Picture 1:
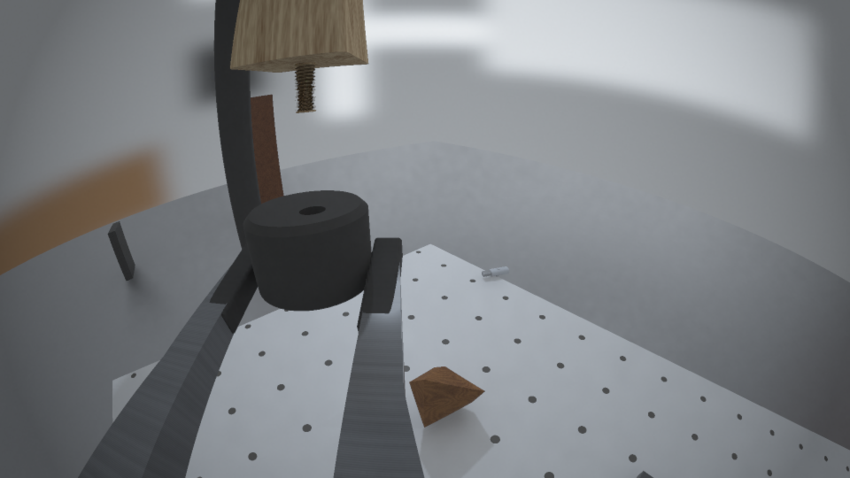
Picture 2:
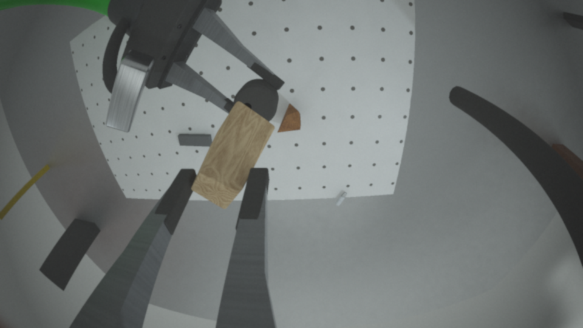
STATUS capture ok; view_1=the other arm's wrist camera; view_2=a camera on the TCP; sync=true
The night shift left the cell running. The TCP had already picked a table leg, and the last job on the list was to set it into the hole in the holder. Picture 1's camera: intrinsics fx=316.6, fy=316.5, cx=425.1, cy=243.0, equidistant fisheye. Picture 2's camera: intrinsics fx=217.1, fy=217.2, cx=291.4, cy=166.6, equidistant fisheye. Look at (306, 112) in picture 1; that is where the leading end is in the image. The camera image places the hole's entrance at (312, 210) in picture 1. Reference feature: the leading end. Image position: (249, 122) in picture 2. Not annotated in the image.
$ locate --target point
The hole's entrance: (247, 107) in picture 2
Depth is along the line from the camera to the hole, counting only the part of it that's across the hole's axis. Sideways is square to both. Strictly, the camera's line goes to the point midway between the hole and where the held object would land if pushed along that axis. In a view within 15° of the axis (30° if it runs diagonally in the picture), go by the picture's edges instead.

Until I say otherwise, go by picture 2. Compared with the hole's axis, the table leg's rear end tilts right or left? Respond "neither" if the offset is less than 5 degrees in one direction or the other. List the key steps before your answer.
Leading end at (249, 122)
50 mm back along its center line: (229, 159)
If it were straight, that would be at (233, 160)
The difference has a component of 3.4 px left
At about 1.85 px/mm, that's 3.4 / 1.85 = 1.8 mm
Its rear end leans asin(1.8 / 50) = 2° that way, so its leading end points right
So: neither
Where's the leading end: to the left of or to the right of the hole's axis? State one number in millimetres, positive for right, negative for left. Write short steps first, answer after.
Leading end at (249, 122), hole at (247, 107)
Gap along the axis ≈ 26.5 mm
Pushed straight in, it lands at (254, 109)
Its miss has a component of 7.9 px right
Scale that way ≈ 1.18 px/mm
Offset = 7.9 / 1.18 = 6.7 mm
So: +6.7
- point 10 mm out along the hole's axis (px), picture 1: (308, 174)
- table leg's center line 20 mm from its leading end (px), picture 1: (305, 41)
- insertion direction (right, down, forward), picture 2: [0.00, -0.58, 0.82]
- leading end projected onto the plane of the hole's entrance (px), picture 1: (313, 203)
